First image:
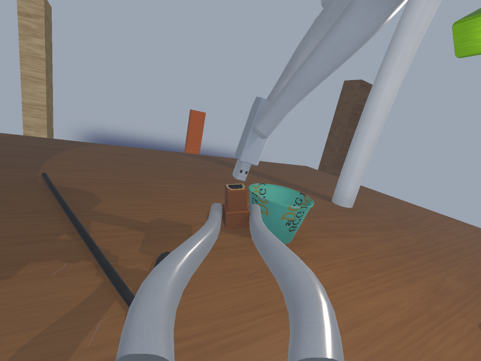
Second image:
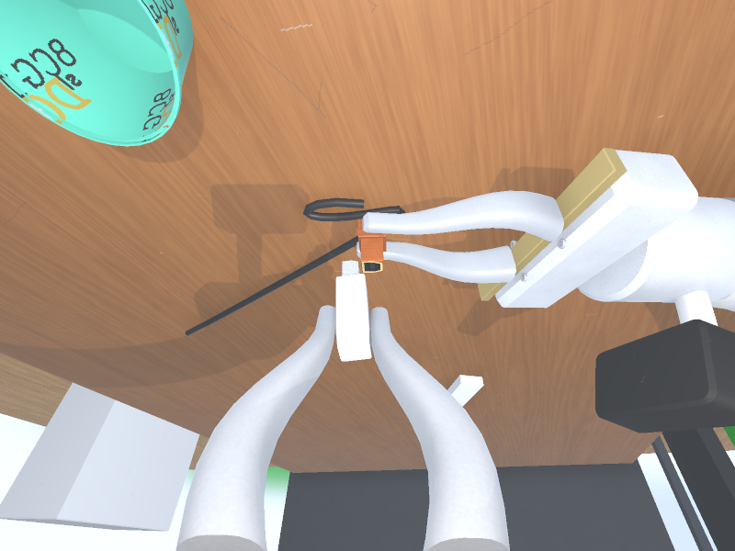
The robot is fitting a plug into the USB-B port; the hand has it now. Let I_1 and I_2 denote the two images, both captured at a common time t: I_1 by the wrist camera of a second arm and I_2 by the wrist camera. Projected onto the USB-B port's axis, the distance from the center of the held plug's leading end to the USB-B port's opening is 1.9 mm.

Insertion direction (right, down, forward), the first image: [-0.02, 0.95, 0.31]

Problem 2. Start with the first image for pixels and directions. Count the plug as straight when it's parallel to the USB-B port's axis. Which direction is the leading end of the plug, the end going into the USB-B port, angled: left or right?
left

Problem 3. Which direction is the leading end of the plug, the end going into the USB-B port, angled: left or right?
left

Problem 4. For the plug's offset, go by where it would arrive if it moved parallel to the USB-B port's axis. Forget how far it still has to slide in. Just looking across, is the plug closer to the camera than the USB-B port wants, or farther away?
farther away

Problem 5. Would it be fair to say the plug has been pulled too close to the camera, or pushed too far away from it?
pushed
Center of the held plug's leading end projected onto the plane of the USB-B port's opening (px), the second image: [351, 263]

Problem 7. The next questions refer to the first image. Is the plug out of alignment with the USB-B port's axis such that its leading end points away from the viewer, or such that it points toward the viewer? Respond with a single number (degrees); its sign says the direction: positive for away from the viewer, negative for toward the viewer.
2
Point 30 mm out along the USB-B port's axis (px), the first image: [236, 134]
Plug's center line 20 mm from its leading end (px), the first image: [250, 148]

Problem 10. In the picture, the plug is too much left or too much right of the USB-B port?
Too much right

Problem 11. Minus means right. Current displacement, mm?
-1.9 mm
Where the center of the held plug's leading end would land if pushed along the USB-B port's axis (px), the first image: [239, 181]
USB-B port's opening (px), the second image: [372, 267]
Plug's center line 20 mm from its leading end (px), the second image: [352, 297]
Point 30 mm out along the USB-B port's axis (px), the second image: [371, 325]
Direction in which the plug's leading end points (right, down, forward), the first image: [-0.33, 0.89, 0.32]
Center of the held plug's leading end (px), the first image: [239, 178]
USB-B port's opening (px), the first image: [235, 186]
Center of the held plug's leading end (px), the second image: [351, 266]

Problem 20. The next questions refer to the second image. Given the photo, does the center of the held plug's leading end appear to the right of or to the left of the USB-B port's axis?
Left

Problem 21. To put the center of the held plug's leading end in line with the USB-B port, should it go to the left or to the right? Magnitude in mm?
10.2 mm right

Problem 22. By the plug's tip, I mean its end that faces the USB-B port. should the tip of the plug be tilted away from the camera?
no
